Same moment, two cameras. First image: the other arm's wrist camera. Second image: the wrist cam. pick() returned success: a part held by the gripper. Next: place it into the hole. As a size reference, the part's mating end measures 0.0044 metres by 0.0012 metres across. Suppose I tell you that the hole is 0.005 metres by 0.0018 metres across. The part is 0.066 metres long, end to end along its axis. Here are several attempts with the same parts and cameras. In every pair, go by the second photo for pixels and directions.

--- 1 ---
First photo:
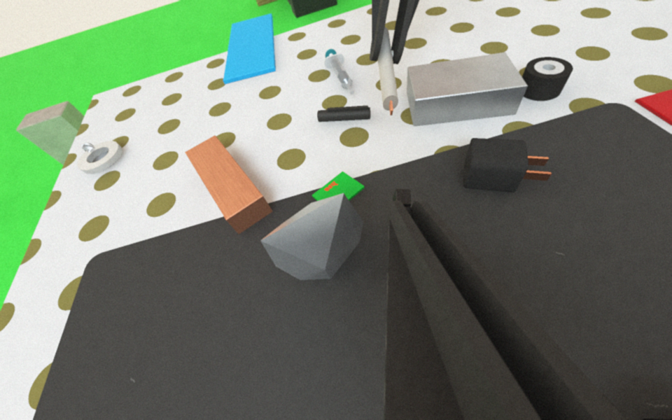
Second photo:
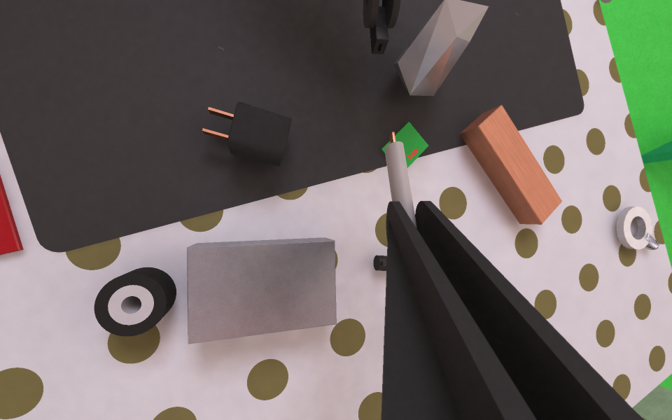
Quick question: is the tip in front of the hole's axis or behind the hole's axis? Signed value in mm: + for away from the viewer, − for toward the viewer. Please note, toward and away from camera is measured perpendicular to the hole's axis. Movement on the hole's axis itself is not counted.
+2.2
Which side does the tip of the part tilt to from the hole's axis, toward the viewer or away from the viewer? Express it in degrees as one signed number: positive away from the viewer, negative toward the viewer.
-1
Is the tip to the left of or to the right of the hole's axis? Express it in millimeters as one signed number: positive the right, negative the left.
+2.0

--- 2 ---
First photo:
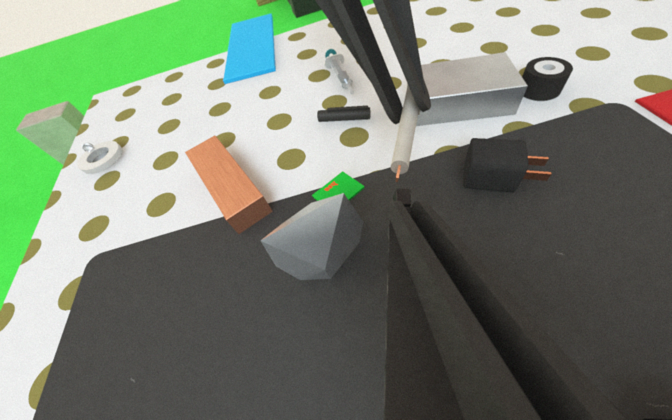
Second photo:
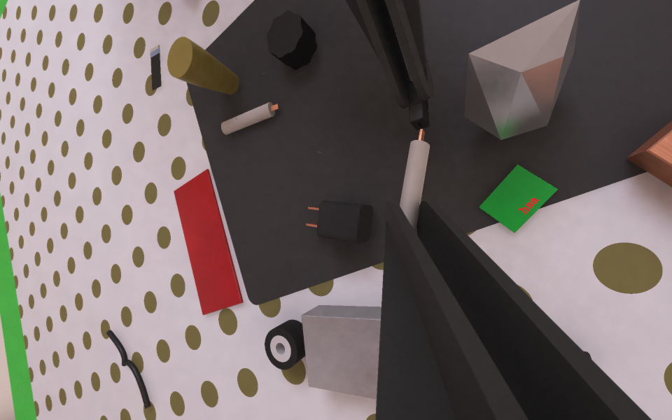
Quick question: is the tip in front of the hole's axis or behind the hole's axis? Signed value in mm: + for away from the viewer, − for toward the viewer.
-3.8
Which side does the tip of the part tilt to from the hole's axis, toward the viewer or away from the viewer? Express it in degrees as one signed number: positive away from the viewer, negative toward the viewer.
-5
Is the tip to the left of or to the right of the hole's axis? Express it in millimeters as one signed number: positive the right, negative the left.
+1.3

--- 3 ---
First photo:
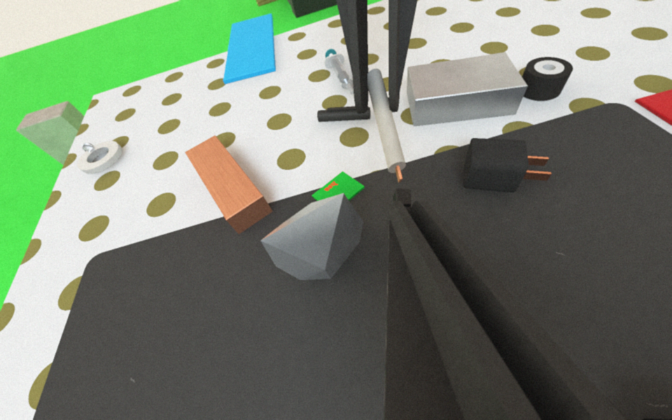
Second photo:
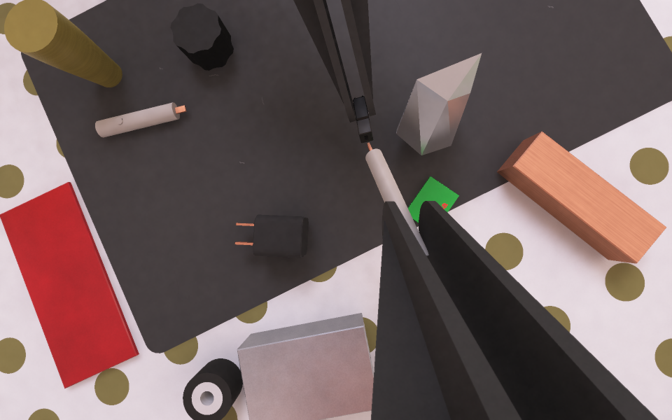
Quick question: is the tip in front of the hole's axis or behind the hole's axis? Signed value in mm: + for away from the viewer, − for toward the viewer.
-2.4
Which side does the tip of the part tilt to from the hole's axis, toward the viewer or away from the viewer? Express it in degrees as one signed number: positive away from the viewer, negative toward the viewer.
+5
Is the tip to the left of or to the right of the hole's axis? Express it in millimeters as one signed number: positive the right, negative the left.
+0.5
